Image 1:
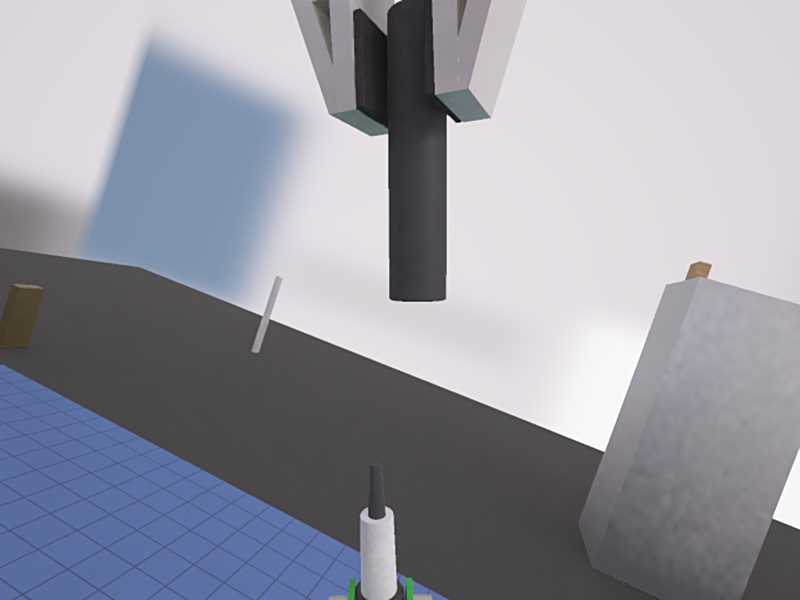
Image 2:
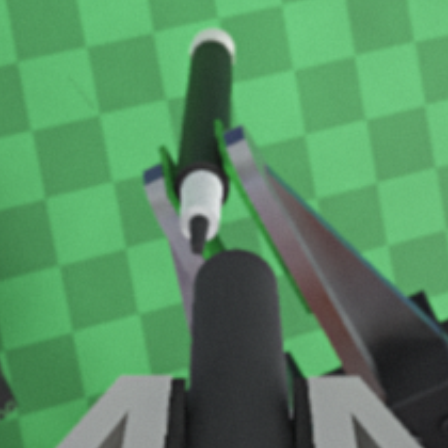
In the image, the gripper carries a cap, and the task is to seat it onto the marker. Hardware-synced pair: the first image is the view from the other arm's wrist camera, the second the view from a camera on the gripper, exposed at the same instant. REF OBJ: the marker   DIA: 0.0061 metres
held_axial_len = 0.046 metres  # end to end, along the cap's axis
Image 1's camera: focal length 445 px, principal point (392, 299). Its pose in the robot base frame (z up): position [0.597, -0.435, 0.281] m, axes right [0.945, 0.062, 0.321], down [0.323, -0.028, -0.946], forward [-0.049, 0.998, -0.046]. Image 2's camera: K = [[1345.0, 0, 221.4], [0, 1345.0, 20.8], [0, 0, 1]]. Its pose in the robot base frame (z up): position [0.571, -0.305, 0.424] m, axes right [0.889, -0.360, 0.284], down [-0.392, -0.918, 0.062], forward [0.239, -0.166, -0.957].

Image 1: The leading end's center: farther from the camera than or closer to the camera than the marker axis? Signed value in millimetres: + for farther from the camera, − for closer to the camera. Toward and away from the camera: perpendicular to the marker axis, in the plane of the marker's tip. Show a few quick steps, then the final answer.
Image 1: leading end at (417, 299), marker at (375, 464)
Image 2: leading end at (235, 287), marker at (197, 249)
Let g be the gap along the axis, d the offset away from image 1's camera, and s the offset to the right in image 1
s ≈ 7.7 mm
In image 1 it looks 25.7 mm out along the axis: 0.91 g + 0.42 d - 0.02 s = 25.7
In image 2 it looks 4.0 mm out along the axis: 0.41 g - 0.8 d - 0.44 s = 4.0
Solving: g = 26.4 mm, d = 4.3 mm
Final answer: +4.3
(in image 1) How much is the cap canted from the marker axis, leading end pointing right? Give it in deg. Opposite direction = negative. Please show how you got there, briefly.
Leading end at (417, 299)
30 mm back along its center line: (417, 116)
If it were straight, that would be at (414, 116)
The difference has a component of 3.2 px right
At about 6.13 px/mm, that's 3.2 / 6.13 = 0.5 mm
Its rear end leans asin(0.5 / 30) = 1° that way, so its leading end points left
Final answer: -1
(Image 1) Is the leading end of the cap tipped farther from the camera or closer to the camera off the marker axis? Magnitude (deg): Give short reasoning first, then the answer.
If it were straight, the cap would be seen about 85° from end-on
It's seen about 85° from end-on
Its rear end leans 85 - 85 = 0°
Final answer: 0°
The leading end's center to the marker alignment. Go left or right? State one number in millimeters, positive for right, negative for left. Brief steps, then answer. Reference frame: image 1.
Leading end at (417, 299), marker at (375, 464)
Gap along the axis ≈ 26.6 mm
Pushed straight on, it lands at (420, 452)
Its miss has a component of 45.5 px right
Scale that way ≈ 5.91 px/mm
Offset = 45.5 / 5.91 = 7.7 mm
Final answer: -7.7
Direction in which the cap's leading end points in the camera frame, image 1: [0.01, 1.00, 0.08]
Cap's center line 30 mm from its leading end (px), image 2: (238, 424)
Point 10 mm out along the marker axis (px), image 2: (195, 281)
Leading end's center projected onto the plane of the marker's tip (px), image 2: (236, 200)
